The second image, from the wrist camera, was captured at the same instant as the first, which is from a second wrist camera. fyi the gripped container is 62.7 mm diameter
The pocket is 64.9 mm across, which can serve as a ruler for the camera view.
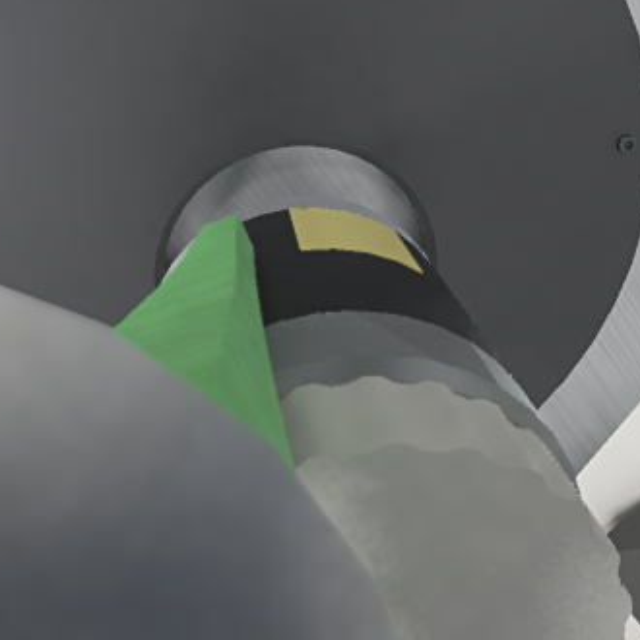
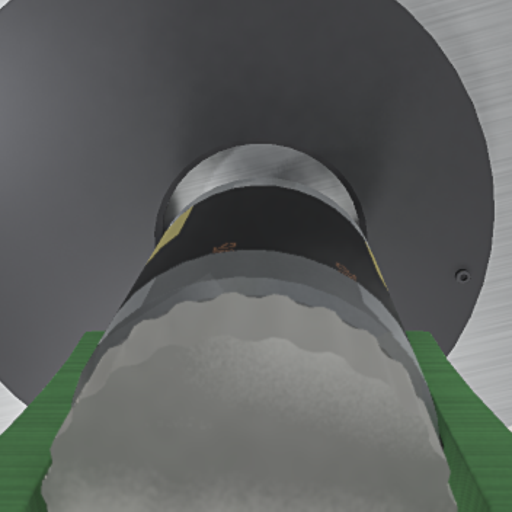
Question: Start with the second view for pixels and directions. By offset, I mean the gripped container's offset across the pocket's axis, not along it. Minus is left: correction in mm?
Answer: -1.4 mm
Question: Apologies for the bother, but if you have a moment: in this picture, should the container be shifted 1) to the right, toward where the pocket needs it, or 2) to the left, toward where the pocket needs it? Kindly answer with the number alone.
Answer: 2
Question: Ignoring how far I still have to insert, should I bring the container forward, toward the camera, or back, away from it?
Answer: I should bring it forward.
